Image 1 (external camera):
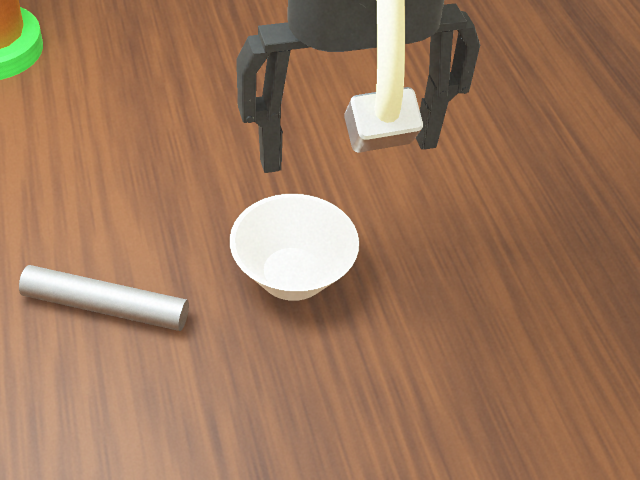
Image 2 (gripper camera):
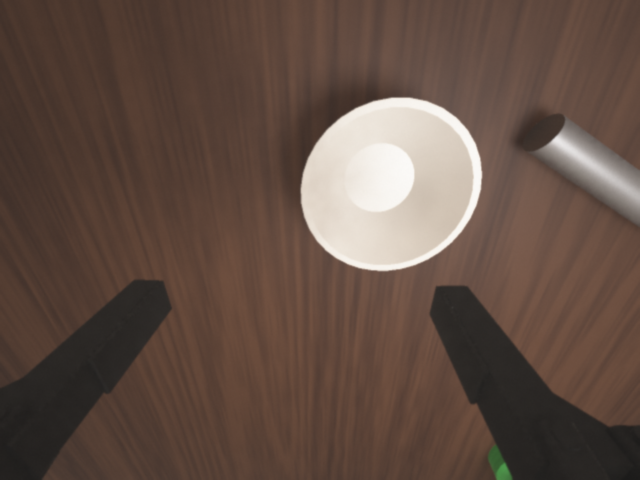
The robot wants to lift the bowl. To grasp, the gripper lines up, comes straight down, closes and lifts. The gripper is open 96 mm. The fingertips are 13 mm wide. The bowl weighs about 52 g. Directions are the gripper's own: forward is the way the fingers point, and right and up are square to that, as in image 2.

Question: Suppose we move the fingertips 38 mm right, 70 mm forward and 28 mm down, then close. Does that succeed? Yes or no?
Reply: No

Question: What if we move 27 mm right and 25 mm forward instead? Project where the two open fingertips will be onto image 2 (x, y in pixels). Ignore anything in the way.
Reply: (256, 260) and (476, 264)

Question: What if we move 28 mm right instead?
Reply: (242, 296) and (510, 301)

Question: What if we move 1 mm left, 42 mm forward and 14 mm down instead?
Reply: (213, 265) and (397, 268)

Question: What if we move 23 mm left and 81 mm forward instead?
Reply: (198, 211) and (352, 213)

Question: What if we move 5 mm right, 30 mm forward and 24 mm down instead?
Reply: (220, 294) and (413, 298)

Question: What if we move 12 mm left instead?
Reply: (137, 294) and (399, 299)

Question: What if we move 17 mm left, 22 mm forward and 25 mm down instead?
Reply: (168, 306) and (370, 310)

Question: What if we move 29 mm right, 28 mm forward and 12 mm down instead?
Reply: (264, 279) and (470, 282)
